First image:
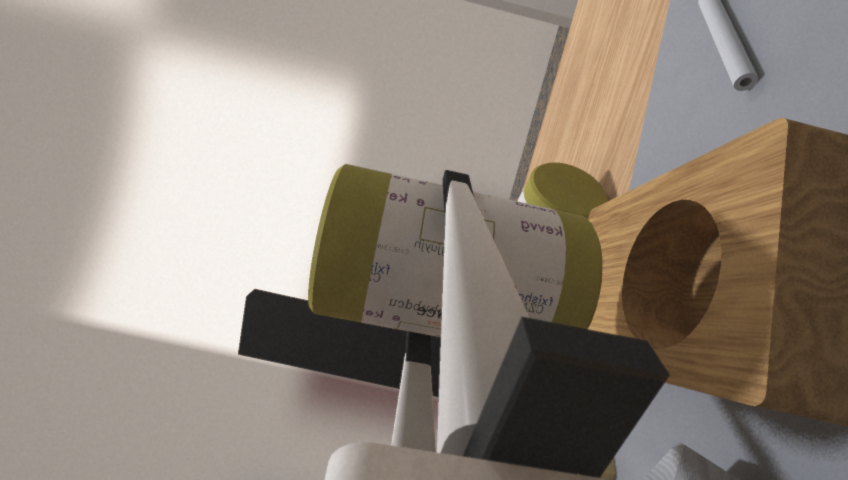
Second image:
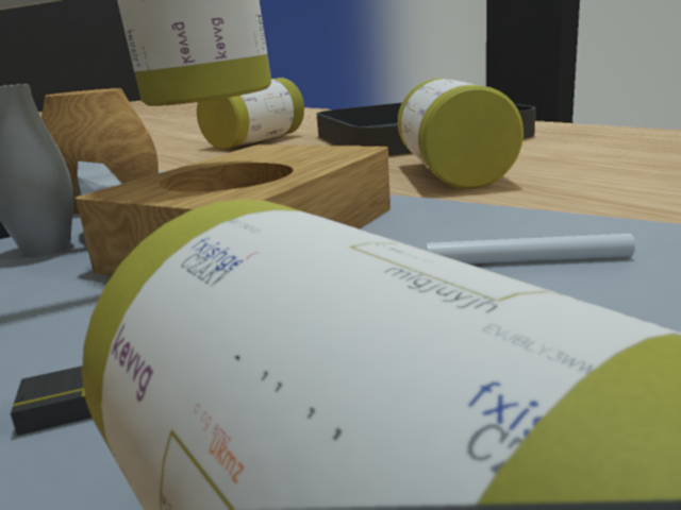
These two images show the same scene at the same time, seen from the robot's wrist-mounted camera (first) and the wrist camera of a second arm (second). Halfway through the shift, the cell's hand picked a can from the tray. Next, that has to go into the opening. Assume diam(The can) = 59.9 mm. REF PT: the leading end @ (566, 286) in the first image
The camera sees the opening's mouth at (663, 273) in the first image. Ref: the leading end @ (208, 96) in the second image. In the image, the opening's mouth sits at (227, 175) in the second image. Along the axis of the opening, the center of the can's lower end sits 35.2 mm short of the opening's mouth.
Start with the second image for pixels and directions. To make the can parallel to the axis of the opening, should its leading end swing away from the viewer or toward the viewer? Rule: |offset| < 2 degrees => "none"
none

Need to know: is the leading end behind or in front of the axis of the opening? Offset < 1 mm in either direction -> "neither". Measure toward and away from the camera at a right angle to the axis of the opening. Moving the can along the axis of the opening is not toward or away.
behind

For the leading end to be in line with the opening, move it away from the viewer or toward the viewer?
toward

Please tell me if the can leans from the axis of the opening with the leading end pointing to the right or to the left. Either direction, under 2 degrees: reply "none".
right

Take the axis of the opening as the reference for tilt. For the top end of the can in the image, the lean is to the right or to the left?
left

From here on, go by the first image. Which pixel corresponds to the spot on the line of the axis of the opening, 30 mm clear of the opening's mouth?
(593, 256)

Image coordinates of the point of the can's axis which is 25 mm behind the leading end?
(509, 274)

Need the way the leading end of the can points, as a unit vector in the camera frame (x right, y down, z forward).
[0.97, 0.20, 0.10]

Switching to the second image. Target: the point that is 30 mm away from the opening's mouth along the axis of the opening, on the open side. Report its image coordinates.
(218, 109)

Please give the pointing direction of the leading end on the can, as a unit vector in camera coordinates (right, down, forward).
[0.12, 0.93, 0.35]

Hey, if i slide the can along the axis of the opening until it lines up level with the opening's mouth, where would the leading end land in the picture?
(219, 170)

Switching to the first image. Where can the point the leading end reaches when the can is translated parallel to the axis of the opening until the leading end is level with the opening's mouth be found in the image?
(645, 304)
